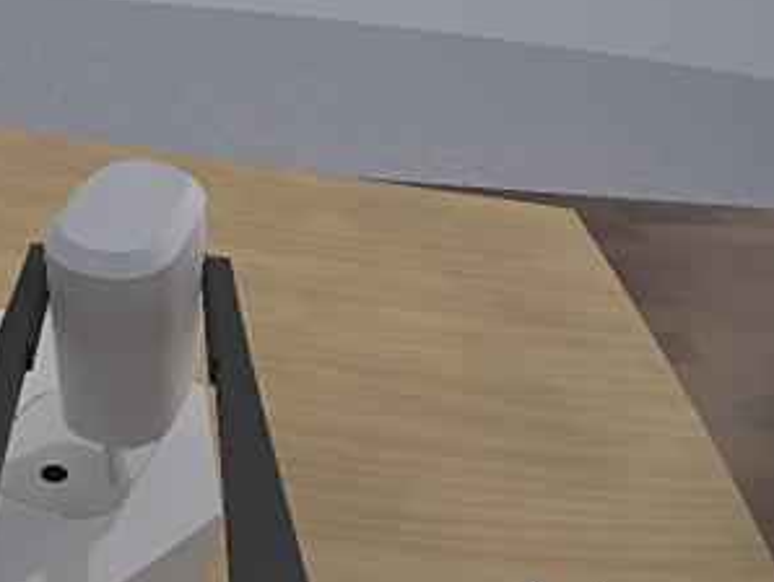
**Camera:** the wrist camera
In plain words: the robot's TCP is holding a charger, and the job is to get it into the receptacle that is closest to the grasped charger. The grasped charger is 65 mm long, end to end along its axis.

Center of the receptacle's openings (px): x=73, y=448
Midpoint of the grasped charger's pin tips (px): x=132, y=448
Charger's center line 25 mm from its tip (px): x=131, y=368
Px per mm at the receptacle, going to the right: 4.5
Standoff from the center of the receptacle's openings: 3.9 mm
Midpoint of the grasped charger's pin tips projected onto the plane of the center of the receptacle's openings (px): x=131, y=461

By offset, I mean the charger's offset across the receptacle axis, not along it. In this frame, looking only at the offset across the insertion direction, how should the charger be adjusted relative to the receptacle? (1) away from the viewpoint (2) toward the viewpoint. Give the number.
1

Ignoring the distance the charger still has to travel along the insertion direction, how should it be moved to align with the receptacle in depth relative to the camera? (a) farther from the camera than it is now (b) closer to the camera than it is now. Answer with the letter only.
a

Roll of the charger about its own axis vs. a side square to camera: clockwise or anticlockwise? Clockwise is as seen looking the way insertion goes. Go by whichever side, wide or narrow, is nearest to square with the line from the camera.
Clockwise

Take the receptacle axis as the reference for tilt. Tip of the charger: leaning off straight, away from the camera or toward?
Away

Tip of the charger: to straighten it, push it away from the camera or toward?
Toward

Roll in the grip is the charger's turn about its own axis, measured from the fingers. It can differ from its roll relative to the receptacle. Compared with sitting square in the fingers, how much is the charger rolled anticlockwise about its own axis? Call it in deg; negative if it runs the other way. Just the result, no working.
-18

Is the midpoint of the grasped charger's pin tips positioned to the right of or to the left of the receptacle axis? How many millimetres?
13.0 mm right

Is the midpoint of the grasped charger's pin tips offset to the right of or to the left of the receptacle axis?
Right
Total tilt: 11°
